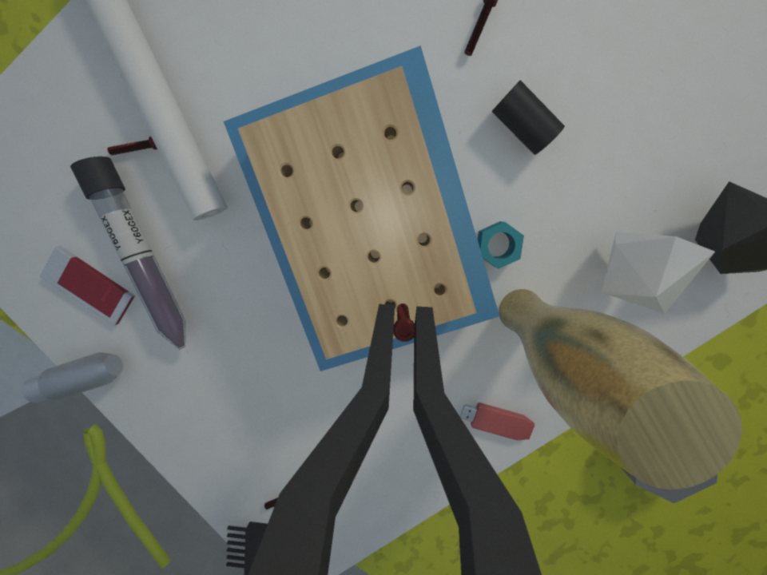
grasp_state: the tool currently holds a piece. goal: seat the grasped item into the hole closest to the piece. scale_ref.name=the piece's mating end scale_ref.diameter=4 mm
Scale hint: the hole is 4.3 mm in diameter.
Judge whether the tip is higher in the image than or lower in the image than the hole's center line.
Higher
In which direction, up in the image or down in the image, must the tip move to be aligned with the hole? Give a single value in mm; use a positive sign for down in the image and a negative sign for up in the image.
3.0
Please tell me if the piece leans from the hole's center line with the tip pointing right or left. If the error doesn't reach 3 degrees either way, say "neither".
neither
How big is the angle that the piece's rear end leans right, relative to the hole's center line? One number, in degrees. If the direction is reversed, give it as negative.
1
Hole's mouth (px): (390, 306)
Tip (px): (402, 308)
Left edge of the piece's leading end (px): (396, 308)
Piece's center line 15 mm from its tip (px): (403, 321)
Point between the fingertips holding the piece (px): (404, 316)
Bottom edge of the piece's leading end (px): (402, 314)
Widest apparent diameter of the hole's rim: 11 px
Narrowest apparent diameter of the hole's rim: 11 px
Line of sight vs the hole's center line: 14 degrees
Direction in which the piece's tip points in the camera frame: [0.03, -0.19, 0.98]
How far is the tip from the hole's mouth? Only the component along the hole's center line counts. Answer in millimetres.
Hard to tell from nearly end-on: about 3 to 19 mm. A side view would help.
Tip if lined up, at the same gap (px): (389, 317)
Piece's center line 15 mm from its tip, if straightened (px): (403, 321)
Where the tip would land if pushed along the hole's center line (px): (402, 298)
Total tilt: 1 degree
